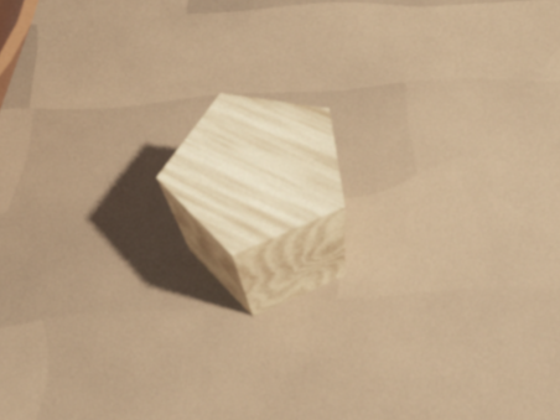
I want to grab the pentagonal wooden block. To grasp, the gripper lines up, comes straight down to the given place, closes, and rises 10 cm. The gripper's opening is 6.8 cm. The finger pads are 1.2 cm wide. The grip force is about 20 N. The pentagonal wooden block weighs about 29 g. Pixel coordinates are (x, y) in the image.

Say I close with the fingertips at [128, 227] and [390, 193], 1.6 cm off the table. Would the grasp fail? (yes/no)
no
